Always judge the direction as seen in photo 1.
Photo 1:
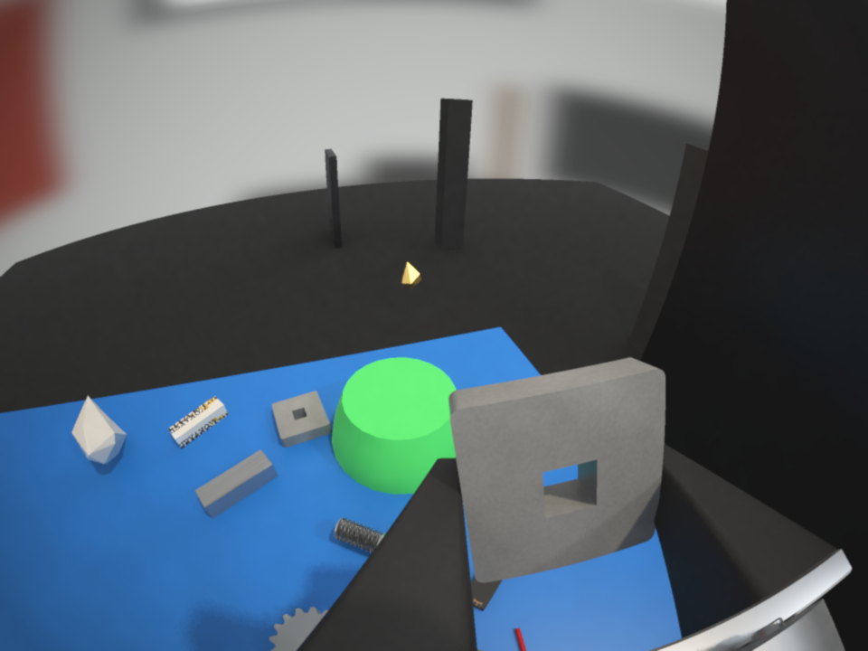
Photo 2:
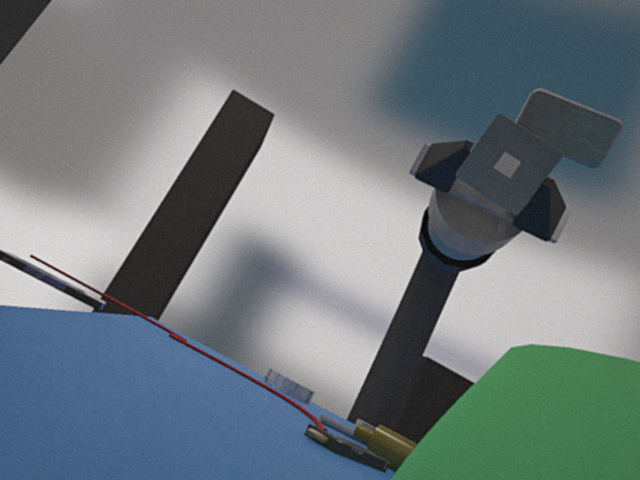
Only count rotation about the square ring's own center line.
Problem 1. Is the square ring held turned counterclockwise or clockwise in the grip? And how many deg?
8° counterclockwise

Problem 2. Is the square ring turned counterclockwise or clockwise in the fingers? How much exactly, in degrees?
8° counterclockwise

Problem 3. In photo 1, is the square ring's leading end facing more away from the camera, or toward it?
Away
